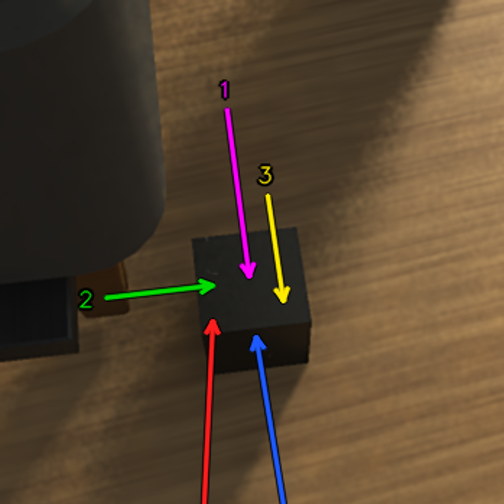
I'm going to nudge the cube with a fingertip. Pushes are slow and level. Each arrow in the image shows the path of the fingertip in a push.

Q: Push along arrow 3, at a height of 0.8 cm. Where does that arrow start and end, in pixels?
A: From (267, 195) to (283, 300)

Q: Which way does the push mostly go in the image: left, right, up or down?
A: down

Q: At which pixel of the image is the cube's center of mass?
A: (252, 303)

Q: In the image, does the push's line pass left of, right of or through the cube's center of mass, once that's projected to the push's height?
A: Right of it

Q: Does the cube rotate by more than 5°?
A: Yes
